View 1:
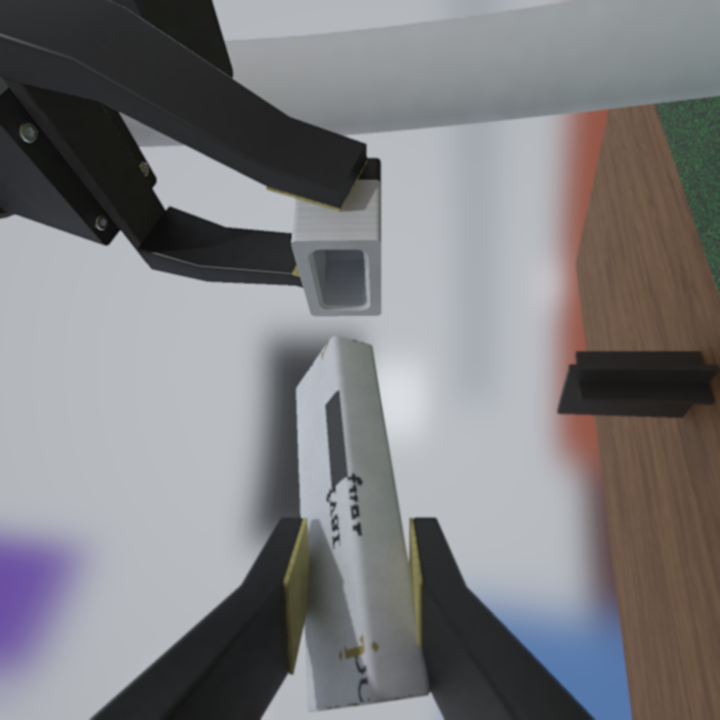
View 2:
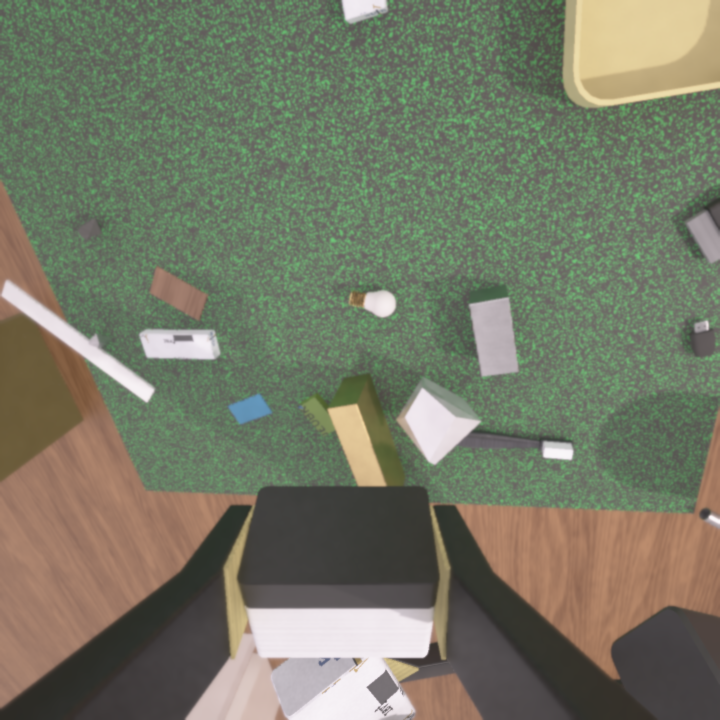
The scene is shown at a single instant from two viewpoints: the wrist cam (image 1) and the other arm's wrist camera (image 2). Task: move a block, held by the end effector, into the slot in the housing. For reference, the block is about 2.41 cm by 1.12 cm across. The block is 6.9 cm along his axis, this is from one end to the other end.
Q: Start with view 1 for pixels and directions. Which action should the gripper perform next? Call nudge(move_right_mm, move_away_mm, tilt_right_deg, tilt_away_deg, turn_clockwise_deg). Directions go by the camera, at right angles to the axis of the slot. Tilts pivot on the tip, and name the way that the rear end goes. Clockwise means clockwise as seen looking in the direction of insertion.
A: nudge(1.4, -6.0, -6, 14, -31)

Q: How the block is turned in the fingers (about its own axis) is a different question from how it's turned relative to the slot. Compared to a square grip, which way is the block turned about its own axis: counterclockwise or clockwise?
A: clockwise
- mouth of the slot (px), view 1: [341, 283]
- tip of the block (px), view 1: [332, 368]
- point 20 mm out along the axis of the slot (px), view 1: [339, 352]
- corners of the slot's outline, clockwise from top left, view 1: [311, 252], [363, 252], [366, 308], [323, 308]
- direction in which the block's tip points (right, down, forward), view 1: [-0.12, -0.80, 0.59]
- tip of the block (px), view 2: [321, 661]
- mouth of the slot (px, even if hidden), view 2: [344, 604]
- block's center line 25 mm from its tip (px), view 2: [347, 689]
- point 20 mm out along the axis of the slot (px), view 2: [346, 649]
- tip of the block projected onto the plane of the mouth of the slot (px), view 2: [316, 614]
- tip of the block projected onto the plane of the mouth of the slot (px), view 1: [335, 295]

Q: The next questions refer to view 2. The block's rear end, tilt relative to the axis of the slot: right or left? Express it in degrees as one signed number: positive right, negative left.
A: +14
